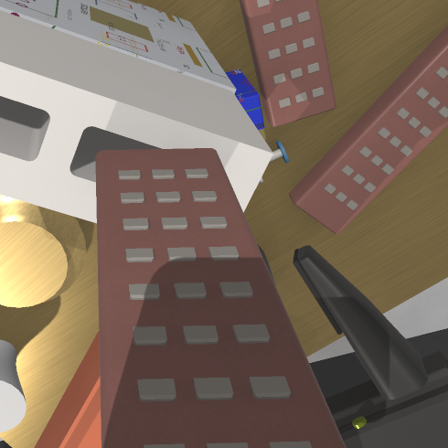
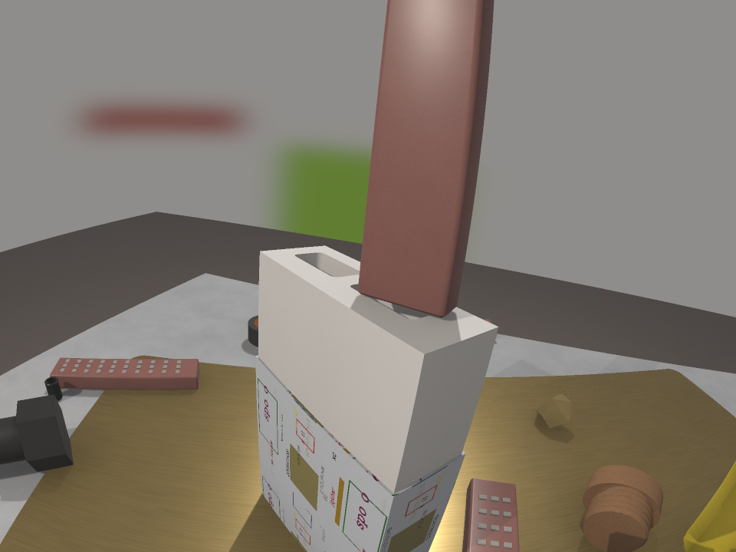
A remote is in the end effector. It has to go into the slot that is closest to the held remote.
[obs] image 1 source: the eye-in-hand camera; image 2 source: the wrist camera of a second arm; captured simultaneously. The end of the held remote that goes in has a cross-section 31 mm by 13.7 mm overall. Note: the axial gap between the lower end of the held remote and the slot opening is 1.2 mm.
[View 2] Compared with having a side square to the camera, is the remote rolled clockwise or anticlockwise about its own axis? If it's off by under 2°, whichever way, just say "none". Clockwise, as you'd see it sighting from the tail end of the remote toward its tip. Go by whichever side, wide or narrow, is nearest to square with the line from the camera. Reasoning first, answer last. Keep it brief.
Across its tip, its midline runs from (367, 289) to (449, 312)
Square to the camera, that would run from (362, 294) to (451, 306)
So it's rolled about 23° clockwise
=> Clockwise
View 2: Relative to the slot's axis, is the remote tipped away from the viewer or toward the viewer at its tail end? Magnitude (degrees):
Away, 1°
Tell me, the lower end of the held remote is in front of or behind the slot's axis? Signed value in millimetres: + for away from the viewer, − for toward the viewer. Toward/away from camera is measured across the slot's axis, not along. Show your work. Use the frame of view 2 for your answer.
View 2: tip at (406, 300), slot at (393, 298)
View 1: tip at (155, 172), slot at (134, 167)
Let g be the gap along the axis, d the offset away from view 2's camera, and s the offset to the right in view 2
s ≈ 4.6 mm
In view 2 it looks 0.0 mm out along the axis: 0.94 g + 0.35 d - 0.01 s = 0.0
In view 1 it looks 2.3 mm out along the axis: 0.41 g - 0.89 d - 0.21 s = 2.3
Solving: g = 1.2 mm, d = -3.1 mm
=> -3.1
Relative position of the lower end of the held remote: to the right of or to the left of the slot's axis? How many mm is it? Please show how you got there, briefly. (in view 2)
Tip at (406, 300), slot at (393, 298)
Gap along the axis ≈ 1.2 mm
Pushed straight in, it lands at (406, 303)
Its miss has a component of 13.9 px to the right
Scale that way ≈ 3.04 px/mm
Offset = 13.9 / 3.04 = 4.6 mm
=> Right, 4.6 mm
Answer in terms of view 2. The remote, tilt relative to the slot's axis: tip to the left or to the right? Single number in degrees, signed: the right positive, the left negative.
1
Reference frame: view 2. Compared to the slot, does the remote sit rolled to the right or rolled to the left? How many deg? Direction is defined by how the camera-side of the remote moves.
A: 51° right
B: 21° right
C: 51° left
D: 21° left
B
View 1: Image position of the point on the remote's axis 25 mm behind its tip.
(165, 217)
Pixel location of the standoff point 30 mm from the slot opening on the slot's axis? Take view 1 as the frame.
(145, 223)
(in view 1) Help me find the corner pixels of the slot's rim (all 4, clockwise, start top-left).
(85, 123), (201, 161), (180, 208), (67, 173)
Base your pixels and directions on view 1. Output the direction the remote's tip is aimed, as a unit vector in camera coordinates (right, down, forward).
[-0.01, -0.44, 0.90]
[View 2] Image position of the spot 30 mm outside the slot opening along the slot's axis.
(405, 208)
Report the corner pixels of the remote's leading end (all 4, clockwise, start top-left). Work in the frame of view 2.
(358, 293), (376, 285), (455, 307), (442, 318)
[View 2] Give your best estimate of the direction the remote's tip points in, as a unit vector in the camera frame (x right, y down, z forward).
[-0.10, 0.95, 0.29]
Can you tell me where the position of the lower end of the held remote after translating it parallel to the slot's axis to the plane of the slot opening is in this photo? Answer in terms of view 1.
(155, 170)
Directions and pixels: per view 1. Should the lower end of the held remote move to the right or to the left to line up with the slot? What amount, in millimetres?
Left, 5.1 mm
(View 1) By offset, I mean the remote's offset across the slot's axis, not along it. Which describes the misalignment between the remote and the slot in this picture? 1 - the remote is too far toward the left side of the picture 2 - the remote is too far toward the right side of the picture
2
